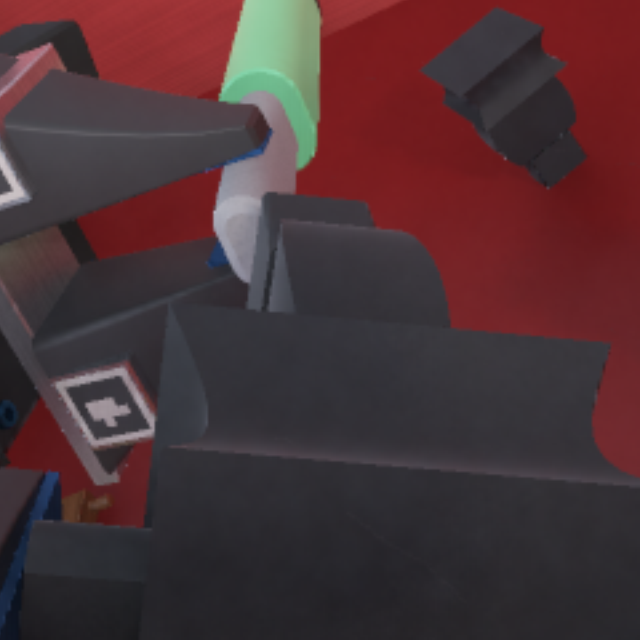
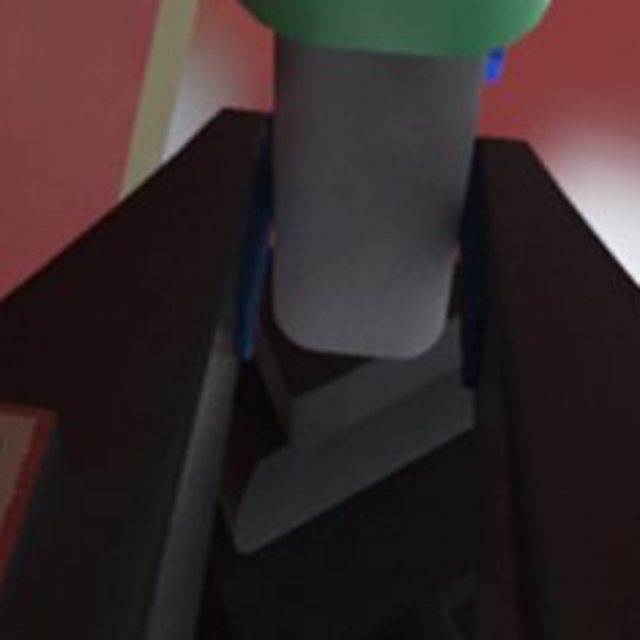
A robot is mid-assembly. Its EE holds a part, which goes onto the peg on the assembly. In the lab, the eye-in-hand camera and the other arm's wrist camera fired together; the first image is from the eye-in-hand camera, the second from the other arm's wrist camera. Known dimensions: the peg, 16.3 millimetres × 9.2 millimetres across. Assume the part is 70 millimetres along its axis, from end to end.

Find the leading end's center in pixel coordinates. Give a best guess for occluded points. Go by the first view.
[305, 266]
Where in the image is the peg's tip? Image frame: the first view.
[250, 248]
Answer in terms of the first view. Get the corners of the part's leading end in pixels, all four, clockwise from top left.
[262, 190], [369, 200], [345, 339], [243, 329]
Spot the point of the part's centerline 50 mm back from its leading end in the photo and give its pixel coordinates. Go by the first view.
[355, 519]
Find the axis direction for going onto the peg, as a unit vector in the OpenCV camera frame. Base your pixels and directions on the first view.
[0.09, -0.36, 0.93]
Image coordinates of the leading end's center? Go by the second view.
[357, 282]
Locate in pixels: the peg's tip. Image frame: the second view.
[357, 315]
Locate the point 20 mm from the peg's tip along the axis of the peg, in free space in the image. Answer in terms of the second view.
[349, 416]
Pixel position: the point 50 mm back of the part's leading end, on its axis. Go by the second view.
[343, 436]
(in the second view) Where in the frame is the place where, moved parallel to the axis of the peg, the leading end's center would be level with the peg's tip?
[361, 225]
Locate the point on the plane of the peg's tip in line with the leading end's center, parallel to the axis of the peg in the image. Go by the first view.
[306, 229]
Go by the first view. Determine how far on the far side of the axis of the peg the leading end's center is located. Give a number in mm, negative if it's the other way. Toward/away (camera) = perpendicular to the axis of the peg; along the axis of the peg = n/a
-4
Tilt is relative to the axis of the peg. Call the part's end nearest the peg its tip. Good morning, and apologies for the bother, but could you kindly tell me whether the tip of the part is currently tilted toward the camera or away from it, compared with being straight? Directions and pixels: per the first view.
Away
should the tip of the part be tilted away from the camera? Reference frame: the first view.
no
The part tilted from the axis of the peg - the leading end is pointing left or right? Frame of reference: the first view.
Left
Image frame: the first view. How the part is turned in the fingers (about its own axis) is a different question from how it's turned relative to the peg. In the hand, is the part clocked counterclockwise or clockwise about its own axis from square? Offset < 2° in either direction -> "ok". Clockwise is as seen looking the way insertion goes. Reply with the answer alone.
Clockwise
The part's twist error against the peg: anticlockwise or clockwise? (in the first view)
The twist error is clockwise.
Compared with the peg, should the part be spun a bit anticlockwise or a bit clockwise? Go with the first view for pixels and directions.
anticlockwise
